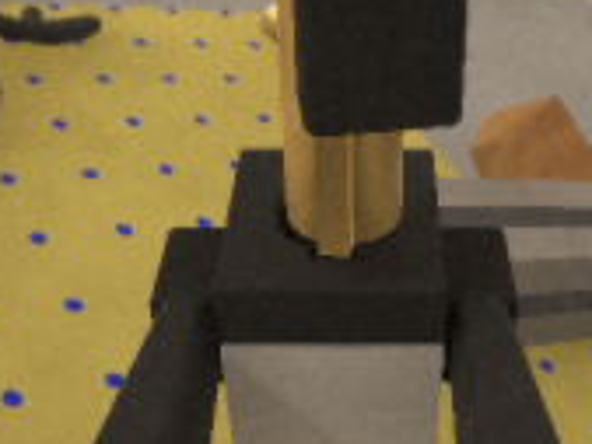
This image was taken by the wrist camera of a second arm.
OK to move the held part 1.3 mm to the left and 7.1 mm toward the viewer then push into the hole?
No. That move goes the wrong way. Turn the held part 6 deg anticlockwise, as seen from its tail end. Move the held part 1.3 mm to the left and 7.1 mm away from the viewer. Then guide it straight in.
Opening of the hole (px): (333,210)
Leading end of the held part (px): (344,210)
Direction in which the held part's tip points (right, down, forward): [0.00, 0.81, 0.59]
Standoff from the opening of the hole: 5.1 mm
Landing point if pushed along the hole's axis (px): (344,245)
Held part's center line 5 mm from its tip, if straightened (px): (343,173)
